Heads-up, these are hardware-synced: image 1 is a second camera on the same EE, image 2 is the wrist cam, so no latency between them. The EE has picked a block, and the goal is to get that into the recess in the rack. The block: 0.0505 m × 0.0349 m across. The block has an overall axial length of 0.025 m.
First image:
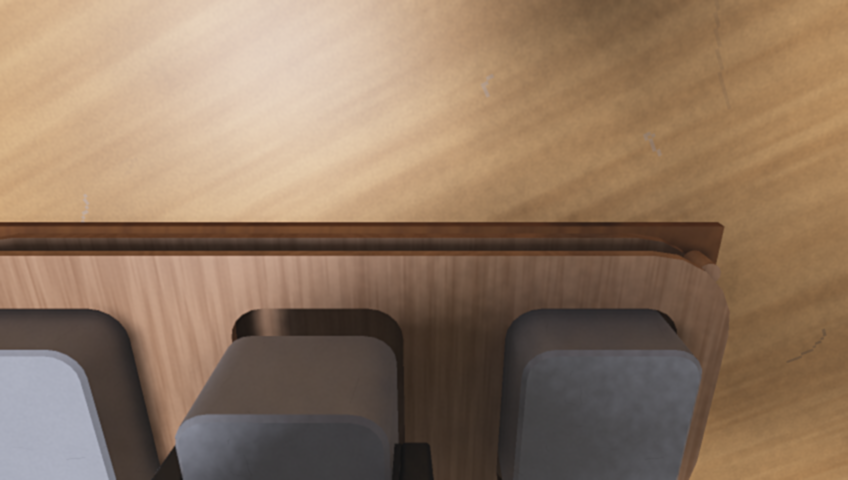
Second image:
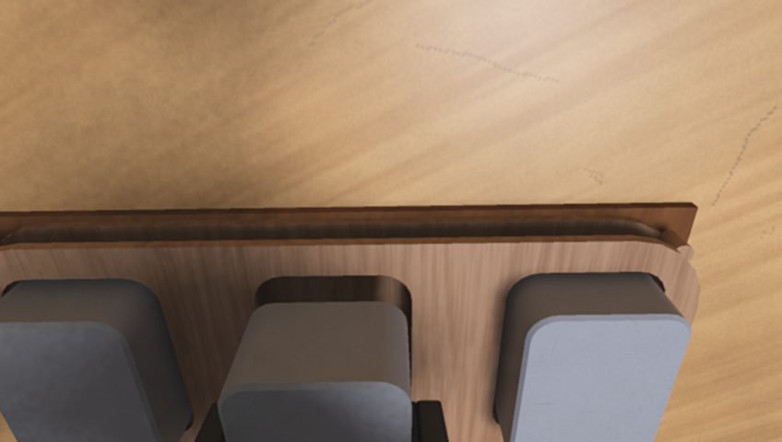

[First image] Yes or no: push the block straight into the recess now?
Yes. It's lined up and straight, so guide it straight in.
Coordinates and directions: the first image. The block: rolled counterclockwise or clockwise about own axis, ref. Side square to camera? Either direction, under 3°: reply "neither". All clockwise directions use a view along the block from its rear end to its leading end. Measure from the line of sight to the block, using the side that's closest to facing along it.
counterclockwise
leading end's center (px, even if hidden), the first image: [318, 433]
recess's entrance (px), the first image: [323, 409]
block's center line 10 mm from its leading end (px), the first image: [309, 469]
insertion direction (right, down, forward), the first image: [0.00, -0.37, 0.93]
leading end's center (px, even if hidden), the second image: [334, 384]
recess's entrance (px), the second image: [338, 361]
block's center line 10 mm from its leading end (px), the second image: [330, 418]
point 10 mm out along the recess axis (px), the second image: [334, 392]
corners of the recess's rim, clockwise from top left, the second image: [249, 276], [412, 274], [411, 431], [277, 433]
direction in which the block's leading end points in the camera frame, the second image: [-0.01, -0.46, 0.89]
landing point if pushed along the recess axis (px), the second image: [337, 361]
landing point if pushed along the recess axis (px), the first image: [324, 409]
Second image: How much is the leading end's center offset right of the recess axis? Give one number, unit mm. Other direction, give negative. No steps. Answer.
-0.2
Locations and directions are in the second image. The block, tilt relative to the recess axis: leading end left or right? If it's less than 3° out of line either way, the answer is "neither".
neither
